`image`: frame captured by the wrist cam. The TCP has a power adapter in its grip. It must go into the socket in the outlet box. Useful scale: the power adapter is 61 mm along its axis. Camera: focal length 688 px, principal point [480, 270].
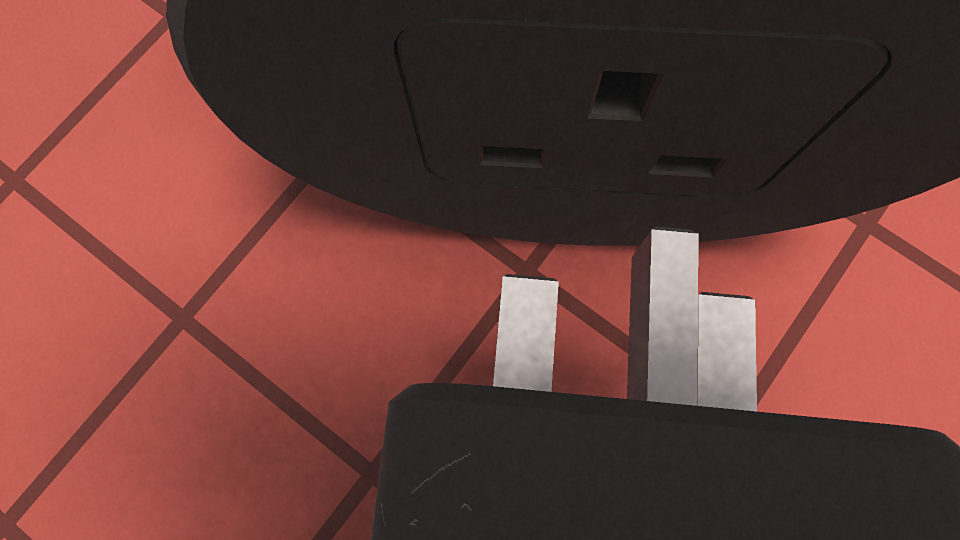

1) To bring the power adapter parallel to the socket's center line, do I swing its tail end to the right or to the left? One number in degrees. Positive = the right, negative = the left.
1

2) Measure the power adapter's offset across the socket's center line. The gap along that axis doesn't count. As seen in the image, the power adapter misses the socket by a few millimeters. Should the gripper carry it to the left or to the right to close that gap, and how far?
To the left, 3.7 mm

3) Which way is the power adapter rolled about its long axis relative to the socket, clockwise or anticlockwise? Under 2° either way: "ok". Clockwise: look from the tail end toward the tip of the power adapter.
ok

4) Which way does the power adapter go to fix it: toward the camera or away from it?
Away from the camera, 3.3 mm.

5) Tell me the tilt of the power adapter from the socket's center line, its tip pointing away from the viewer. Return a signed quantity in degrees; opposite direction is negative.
3

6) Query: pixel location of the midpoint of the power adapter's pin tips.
[644, 264]

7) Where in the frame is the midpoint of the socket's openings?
[611, 129]

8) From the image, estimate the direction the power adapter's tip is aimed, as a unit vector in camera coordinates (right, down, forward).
[0.09, -0.96, 0.28]

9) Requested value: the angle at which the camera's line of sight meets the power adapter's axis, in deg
73°

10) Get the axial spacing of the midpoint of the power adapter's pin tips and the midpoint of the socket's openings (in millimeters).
16.6 mm

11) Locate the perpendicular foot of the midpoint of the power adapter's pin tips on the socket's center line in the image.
[607, 271]

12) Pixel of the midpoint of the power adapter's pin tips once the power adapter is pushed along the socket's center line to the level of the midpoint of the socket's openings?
[645, 115]
